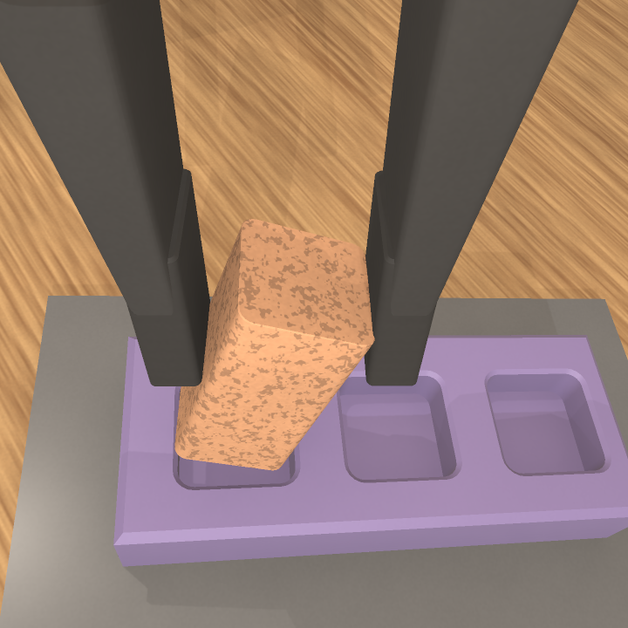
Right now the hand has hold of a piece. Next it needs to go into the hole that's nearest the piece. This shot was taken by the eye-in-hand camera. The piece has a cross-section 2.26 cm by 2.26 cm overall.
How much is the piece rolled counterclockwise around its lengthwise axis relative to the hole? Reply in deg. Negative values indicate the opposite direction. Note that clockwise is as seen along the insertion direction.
-5
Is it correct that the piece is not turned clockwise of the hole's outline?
No
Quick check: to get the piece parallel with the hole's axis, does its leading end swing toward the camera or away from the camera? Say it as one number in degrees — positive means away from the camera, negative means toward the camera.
7
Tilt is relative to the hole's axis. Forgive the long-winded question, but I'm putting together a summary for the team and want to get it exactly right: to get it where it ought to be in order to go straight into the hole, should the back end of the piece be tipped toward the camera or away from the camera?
Toward
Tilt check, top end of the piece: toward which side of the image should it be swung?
Left
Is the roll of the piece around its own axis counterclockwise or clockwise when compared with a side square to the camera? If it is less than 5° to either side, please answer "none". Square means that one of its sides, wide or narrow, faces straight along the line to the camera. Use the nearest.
Counterclockwise
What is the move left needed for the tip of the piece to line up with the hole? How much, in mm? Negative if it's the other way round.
-1.3
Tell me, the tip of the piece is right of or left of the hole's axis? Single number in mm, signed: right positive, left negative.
-1.3
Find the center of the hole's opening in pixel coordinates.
(236, 427)
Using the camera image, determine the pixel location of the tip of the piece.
(231, 415)
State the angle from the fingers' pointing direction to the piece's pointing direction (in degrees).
20°
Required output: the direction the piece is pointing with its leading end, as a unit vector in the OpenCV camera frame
[-0.36, 0.60, 0.71]
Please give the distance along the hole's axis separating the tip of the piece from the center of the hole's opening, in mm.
4.7 mm
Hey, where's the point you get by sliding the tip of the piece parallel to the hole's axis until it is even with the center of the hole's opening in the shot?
(231, 424)
